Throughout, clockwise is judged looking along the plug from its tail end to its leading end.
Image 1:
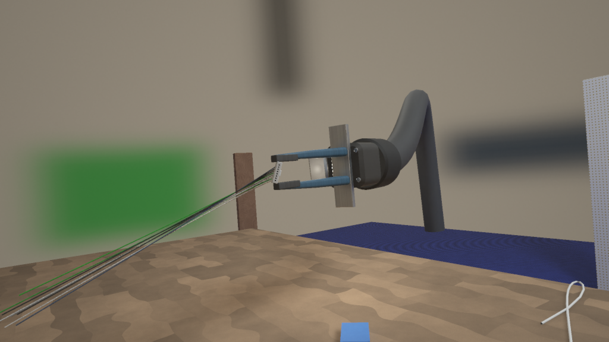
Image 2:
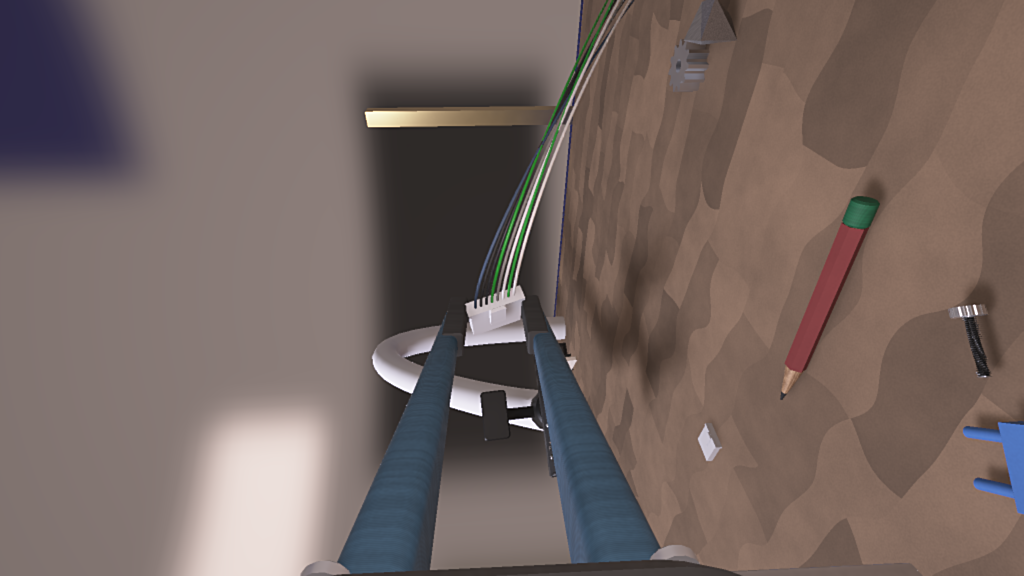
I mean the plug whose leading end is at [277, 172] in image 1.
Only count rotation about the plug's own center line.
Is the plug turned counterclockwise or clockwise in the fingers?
counterclockwise
